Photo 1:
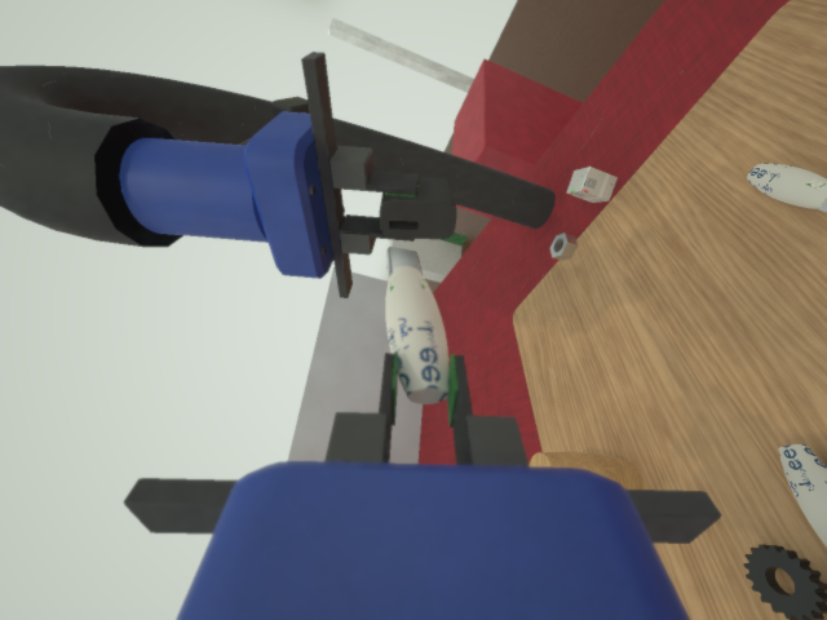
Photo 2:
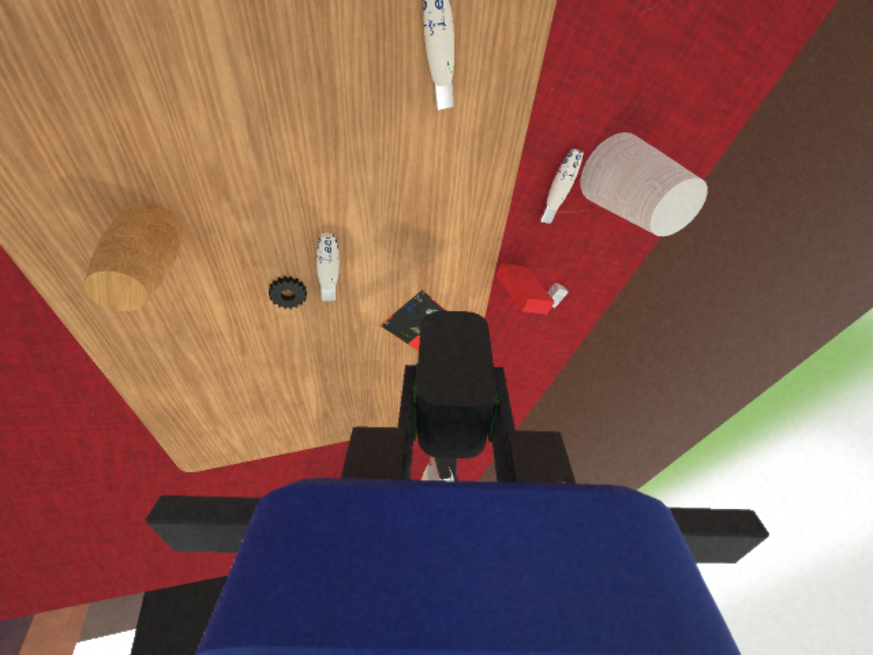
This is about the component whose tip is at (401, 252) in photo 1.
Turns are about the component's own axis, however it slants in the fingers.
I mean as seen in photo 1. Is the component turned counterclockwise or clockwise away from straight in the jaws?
clockwise
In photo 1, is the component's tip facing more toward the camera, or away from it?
away
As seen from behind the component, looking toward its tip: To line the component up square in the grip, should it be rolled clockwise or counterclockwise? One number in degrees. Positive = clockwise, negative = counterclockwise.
-16
